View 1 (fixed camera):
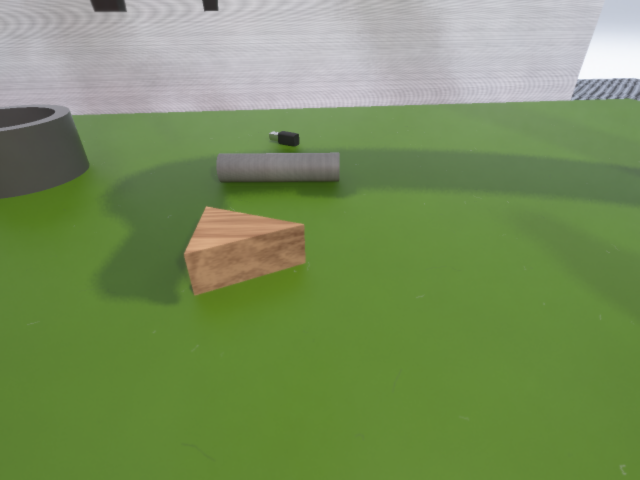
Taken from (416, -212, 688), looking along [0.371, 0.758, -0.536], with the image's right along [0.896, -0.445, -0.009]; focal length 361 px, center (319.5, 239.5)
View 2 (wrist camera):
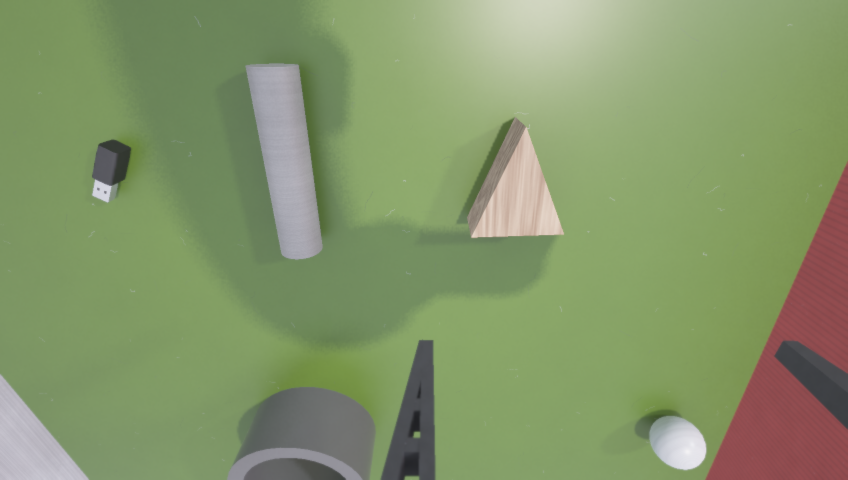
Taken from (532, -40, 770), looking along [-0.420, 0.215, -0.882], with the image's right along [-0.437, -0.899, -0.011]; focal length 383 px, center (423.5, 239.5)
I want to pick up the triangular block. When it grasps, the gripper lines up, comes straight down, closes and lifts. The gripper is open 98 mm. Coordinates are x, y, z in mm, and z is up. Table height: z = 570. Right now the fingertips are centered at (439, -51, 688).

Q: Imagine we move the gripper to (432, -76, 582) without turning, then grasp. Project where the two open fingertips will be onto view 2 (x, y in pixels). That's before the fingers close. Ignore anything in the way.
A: (480, 195) and (669, 195)

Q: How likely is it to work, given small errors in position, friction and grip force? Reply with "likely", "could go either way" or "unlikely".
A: could go either way
